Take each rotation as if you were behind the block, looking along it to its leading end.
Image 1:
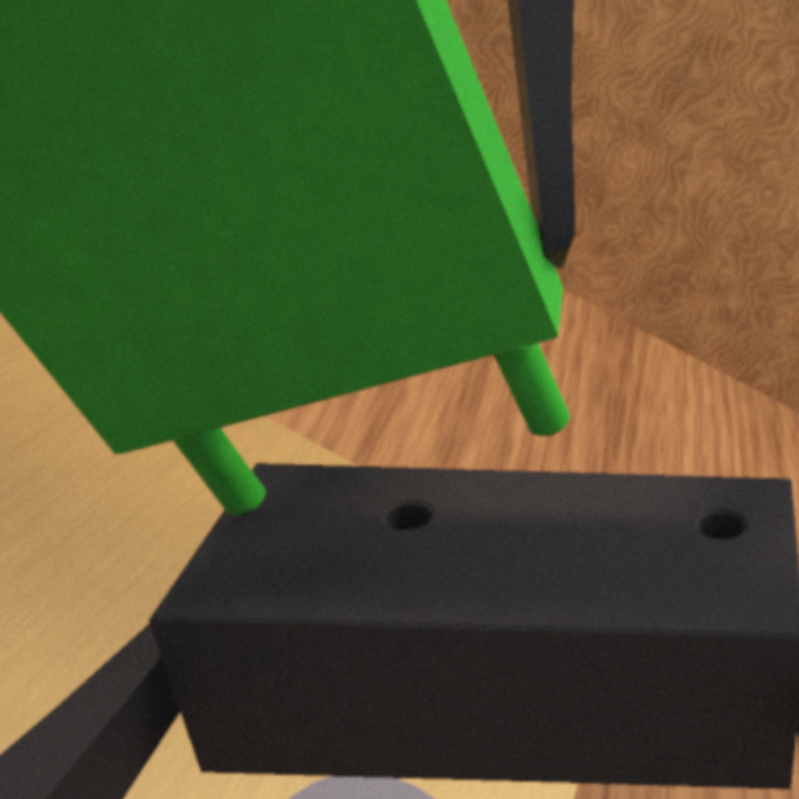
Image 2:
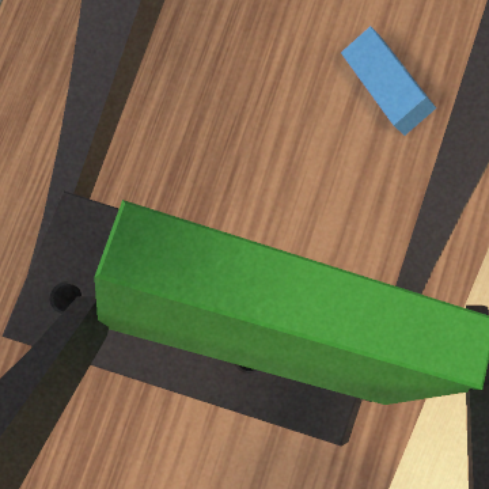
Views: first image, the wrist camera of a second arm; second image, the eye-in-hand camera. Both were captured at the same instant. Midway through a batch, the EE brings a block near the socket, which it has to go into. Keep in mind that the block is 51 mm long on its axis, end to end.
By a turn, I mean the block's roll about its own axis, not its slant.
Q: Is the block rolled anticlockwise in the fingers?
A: No
